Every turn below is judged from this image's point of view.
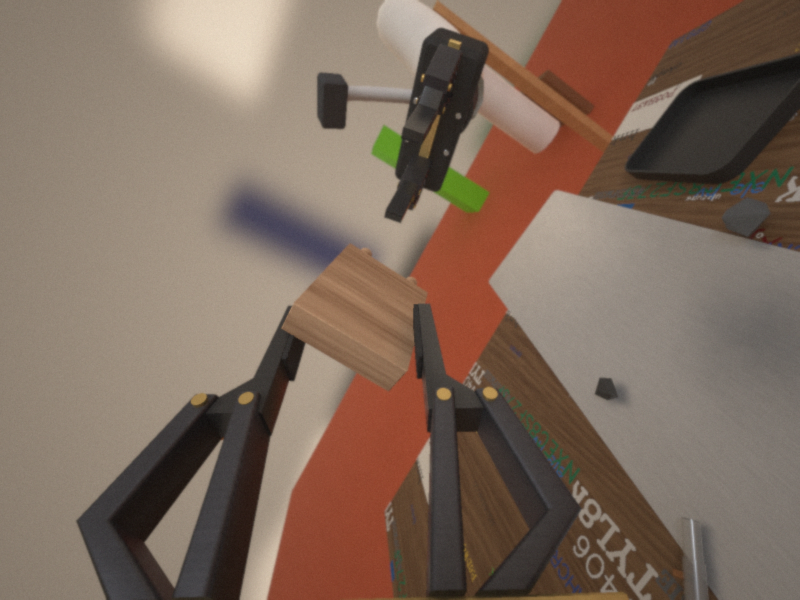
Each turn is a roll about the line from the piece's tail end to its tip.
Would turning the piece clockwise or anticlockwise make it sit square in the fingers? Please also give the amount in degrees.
Anticlockwise, 31 degrees
